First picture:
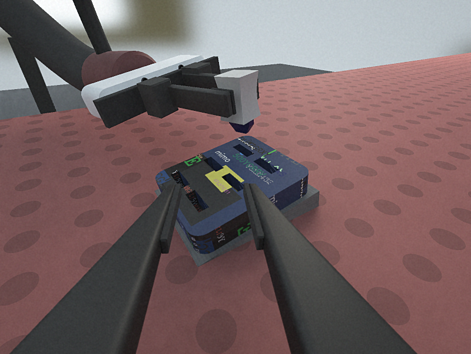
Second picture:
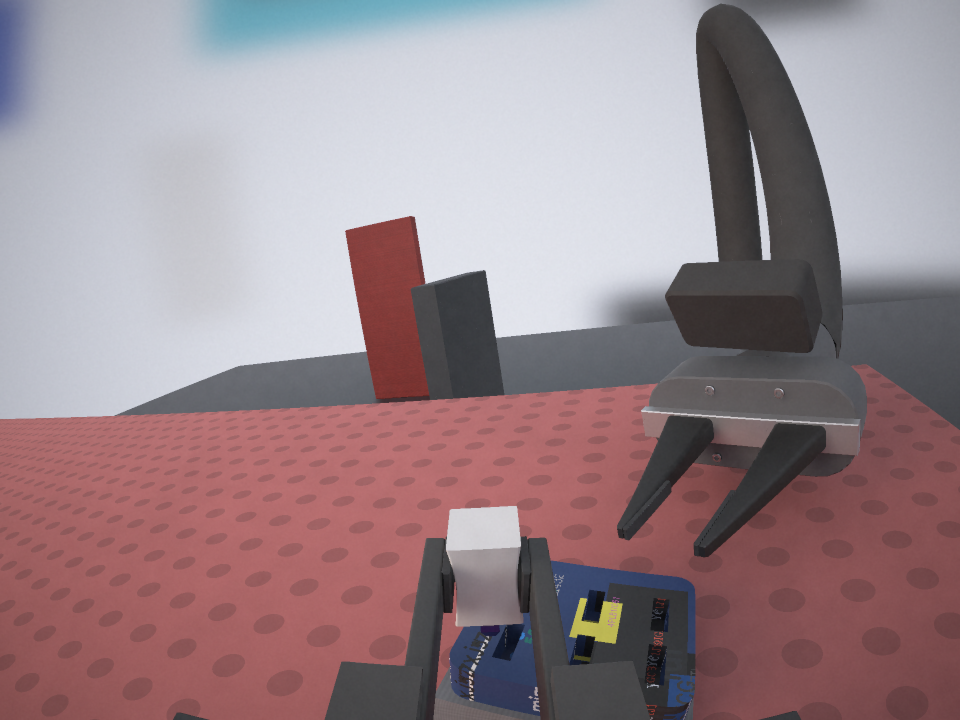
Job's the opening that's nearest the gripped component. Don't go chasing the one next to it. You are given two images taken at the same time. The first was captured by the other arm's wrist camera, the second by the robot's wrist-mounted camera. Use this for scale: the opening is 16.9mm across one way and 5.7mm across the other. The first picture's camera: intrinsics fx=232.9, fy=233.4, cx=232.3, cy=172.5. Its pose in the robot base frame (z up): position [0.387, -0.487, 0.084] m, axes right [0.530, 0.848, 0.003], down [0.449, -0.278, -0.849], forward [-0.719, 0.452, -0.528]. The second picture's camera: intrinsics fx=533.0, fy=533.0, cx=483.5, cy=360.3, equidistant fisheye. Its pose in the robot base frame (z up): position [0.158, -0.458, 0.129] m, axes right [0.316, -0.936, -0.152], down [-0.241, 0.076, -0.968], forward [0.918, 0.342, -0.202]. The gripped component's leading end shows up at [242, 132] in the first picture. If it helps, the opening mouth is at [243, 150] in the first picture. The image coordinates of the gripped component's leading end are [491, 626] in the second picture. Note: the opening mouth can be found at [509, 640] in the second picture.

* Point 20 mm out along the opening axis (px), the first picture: [239, 121]
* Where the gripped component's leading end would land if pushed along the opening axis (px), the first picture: [243, 144]
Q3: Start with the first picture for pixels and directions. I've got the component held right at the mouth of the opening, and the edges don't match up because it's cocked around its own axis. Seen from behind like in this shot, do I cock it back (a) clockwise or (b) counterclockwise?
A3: a
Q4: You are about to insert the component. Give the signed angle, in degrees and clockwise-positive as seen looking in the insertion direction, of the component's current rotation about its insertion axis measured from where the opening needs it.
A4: -18.4°
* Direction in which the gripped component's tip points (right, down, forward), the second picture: [0.06, 0.96, 0.28]
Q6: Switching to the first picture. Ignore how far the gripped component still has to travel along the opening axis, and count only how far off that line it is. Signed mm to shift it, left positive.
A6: 0.8 mm
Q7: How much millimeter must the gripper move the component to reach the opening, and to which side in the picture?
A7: 0.8 mm to the left
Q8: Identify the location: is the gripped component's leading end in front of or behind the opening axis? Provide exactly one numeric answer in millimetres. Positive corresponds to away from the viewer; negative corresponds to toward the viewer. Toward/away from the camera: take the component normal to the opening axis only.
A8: 6.6
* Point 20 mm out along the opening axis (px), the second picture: [510, 591]
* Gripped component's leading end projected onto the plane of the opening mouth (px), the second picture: [490, 649]
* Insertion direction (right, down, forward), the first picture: [0.13, 0.79, 0.59]
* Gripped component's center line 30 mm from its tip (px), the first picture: [237, 84]
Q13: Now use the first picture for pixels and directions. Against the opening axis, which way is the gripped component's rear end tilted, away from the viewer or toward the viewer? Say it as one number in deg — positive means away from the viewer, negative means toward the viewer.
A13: 3.8
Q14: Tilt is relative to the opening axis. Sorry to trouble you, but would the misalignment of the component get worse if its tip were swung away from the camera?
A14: No
